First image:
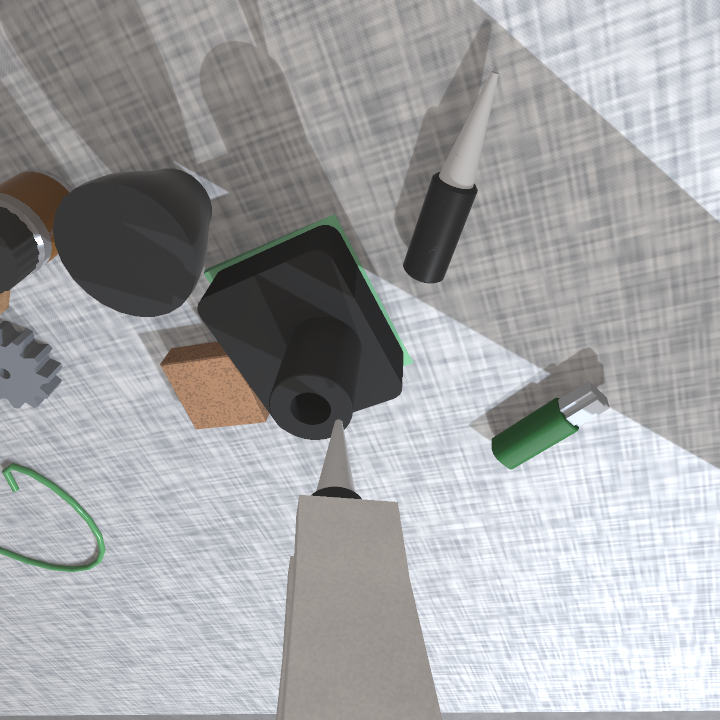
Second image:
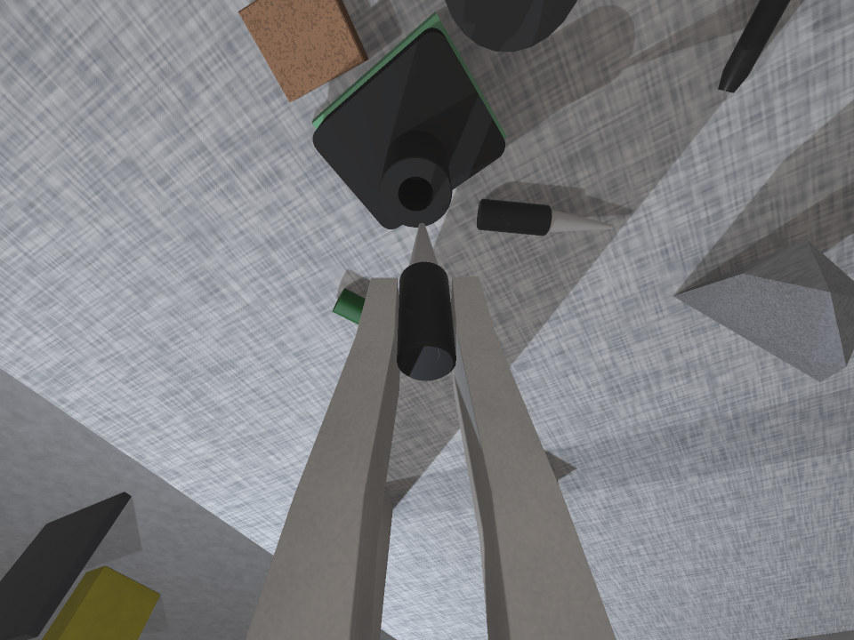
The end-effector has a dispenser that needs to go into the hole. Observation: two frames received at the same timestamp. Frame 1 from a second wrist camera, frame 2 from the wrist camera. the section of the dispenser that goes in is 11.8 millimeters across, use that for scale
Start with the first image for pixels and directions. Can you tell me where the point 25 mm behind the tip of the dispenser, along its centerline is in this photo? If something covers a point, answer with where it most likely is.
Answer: [336, 481]
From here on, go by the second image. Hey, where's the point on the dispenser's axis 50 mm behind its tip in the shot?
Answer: [425, 315]
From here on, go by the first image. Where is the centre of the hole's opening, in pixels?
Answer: [310, 409]
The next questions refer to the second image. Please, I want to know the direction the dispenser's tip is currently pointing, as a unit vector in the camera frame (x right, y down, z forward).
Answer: [-0.03, -0.68, 0.73]
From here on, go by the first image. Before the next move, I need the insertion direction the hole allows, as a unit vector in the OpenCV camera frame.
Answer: [0.08, -0.56, 0.82]
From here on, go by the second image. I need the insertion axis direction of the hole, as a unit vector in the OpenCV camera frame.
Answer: [-0.01, -0.62, 0.79]
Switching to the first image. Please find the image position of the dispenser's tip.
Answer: [338, 422]
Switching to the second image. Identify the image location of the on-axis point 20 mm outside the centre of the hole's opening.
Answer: [415, 217]
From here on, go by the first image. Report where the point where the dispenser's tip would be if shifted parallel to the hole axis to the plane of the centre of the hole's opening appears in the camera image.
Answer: [340, 409]
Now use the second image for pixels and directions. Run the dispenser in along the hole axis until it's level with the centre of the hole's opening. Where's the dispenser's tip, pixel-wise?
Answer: [421, 218]
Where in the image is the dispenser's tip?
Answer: [421, 225]
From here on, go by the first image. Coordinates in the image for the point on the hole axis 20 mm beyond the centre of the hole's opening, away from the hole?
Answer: [300, 451]
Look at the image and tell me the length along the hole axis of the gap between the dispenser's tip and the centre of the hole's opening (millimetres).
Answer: 6.5 mm
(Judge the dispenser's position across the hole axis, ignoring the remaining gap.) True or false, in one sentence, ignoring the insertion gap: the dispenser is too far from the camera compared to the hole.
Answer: False, it is not too far from the camera.
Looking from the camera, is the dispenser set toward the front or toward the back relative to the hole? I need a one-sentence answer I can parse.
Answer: It is set toward the front.
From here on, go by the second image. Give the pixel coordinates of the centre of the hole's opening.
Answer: [415, 194]
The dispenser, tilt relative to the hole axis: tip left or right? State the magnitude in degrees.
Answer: Left, 1 degree
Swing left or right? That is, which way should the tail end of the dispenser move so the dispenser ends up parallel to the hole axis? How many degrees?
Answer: Left, 1 degree
